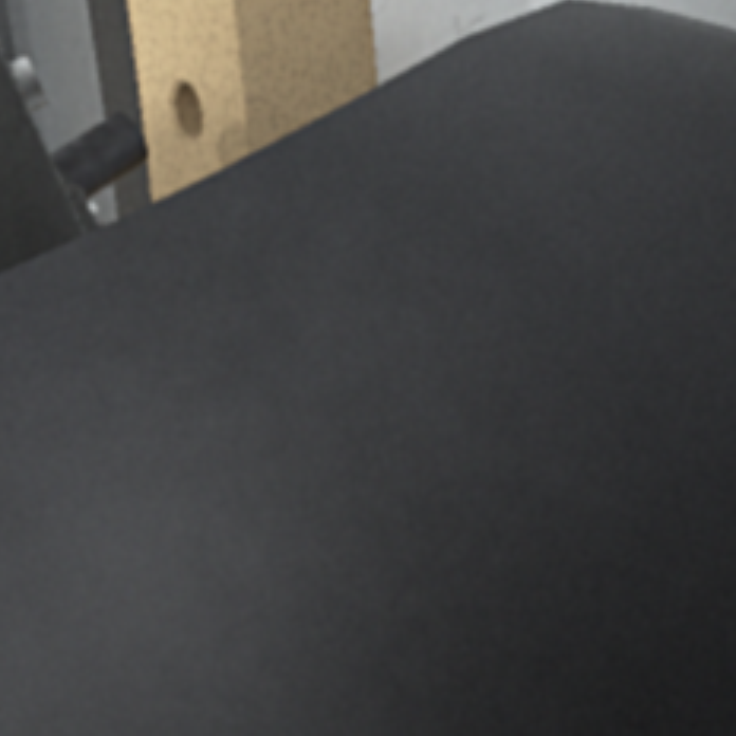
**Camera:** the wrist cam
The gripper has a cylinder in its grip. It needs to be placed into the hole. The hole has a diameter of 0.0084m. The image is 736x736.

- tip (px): (131, 136)
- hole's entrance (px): (185, 111)
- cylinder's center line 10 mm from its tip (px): (74, 173)
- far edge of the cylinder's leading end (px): (120, 139)
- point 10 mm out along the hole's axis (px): (125, 125)
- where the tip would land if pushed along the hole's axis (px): (189, 123)
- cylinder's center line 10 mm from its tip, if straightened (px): (66, 151)
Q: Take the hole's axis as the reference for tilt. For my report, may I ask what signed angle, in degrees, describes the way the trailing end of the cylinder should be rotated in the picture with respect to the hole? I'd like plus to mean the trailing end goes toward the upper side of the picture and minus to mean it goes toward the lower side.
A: +18°
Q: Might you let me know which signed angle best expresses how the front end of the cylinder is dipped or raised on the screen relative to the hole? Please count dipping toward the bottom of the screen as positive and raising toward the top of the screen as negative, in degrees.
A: -18°
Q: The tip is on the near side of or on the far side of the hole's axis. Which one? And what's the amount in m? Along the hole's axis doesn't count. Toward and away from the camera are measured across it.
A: near side, 0.0003 m
